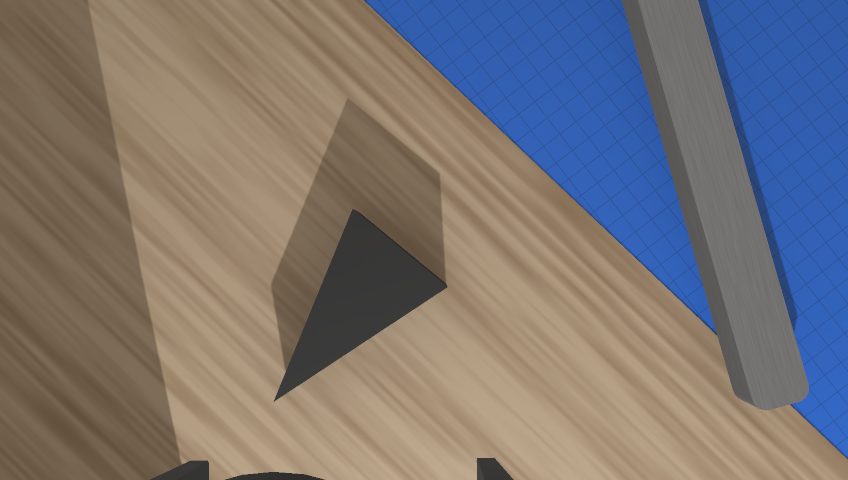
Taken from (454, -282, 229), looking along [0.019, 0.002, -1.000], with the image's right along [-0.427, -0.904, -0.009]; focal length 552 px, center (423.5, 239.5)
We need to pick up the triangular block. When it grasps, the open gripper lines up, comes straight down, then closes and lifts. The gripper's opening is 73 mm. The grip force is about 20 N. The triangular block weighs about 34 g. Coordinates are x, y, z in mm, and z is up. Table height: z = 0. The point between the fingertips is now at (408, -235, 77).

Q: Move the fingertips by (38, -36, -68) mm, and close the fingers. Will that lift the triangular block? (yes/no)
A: yes
